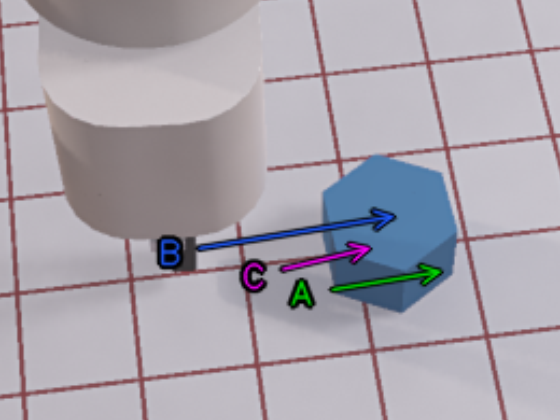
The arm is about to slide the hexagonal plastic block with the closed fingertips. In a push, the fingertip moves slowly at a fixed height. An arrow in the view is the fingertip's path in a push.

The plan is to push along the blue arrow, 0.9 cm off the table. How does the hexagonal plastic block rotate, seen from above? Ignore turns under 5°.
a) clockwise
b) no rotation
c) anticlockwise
a
